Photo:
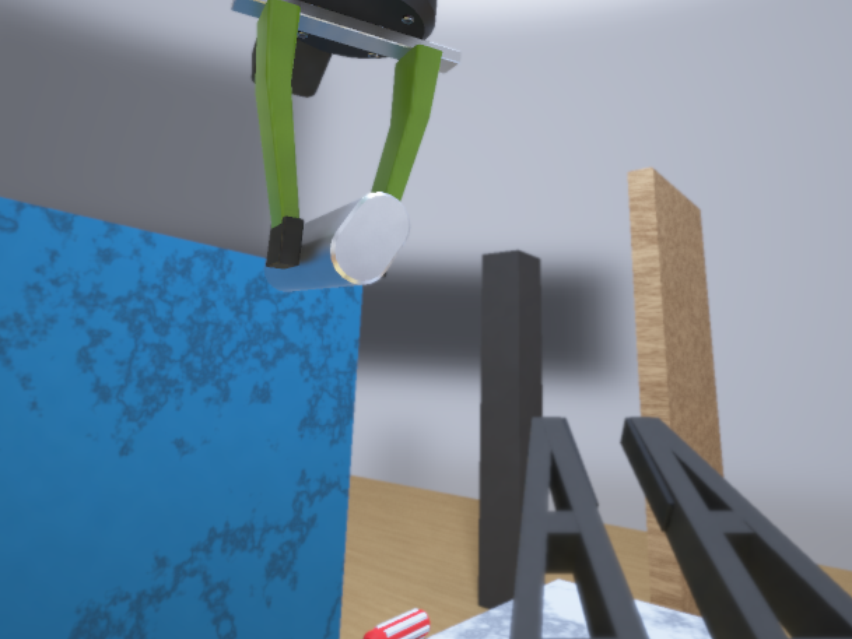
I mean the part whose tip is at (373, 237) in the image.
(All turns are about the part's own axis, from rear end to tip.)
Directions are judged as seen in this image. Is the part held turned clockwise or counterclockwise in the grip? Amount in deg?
31 deg clockwise
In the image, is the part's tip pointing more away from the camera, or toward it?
Toward
